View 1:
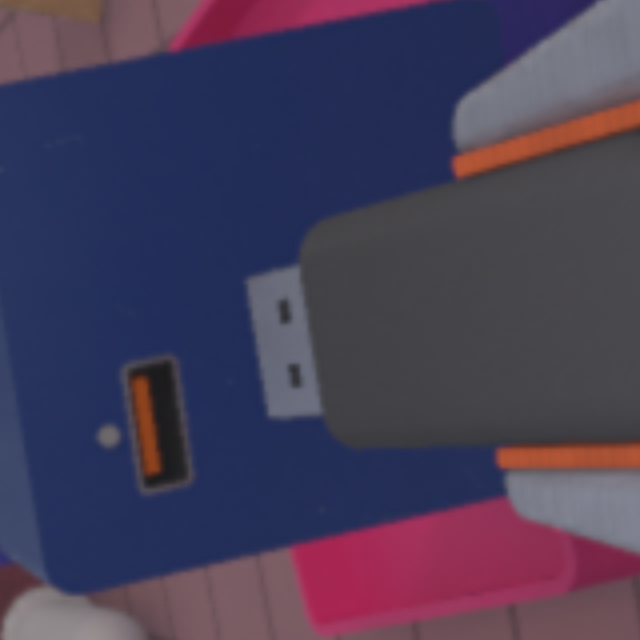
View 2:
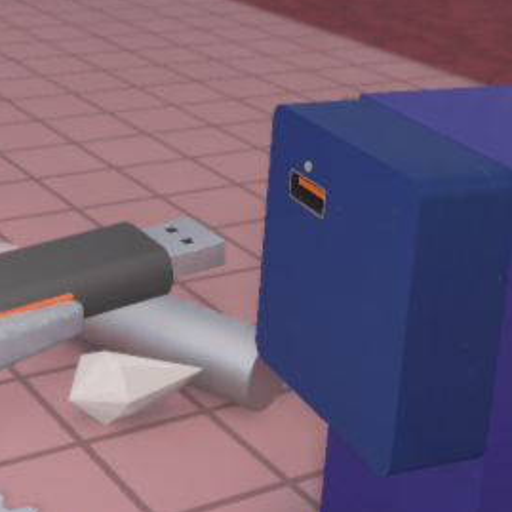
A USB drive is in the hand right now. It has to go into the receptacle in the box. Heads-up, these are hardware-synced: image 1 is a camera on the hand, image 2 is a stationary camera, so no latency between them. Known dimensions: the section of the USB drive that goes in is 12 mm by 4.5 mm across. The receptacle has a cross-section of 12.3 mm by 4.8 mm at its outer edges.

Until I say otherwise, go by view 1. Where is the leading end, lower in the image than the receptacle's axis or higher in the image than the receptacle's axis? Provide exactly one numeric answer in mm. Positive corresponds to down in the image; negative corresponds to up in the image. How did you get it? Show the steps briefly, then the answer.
Leading end at (280, 344), receptacle at (157, 425)
Gap along the axis ≈ 24.5 mm
Pushed straight in, it lands at (175, 326)
Its miss has a component of 99.7 px up in the image
Scale that way ≈ 10.26 px/mm
Offset = 99.7 / 10.26 = 9.7 mm
=> -9.7
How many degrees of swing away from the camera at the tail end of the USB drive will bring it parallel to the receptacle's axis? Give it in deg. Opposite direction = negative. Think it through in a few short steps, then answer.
Leading end at (280, 344)
30 mm back along its center line: (499, 309)
If it were straight, that would be at (467, 375)
The difference has a component of 14.2 px away from the camera
At about 13.48 px/mm, that's 14.2 / 13.48 = 1.1 mm
Its tail end leans asin(1.1 / 30) = 2° that way, so its leading end points towards the camera
=> -2
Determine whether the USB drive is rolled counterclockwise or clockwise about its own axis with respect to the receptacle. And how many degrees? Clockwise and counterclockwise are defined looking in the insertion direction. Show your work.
Across its leading end, its midline runs from (268, 273) to (291, 414)
Matched to the receptacle, that would run from (267, 273) to (293, 413)
So it's rolled about 1° clockwise
=> clockwise, 1°
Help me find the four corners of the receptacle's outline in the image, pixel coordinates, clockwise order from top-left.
(126, 369), (172, 359), (188, 479), (143, 489)
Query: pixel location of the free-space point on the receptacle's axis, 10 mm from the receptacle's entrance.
(195, 437)
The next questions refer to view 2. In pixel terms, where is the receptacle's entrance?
(307, 193)
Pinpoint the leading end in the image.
(207, 239)
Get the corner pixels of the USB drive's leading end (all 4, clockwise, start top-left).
(189, 215), (226, 240), (226, 264), (190, 239)
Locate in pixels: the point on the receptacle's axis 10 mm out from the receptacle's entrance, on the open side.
(259, 197)
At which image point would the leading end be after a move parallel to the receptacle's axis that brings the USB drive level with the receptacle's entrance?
(330, 226)
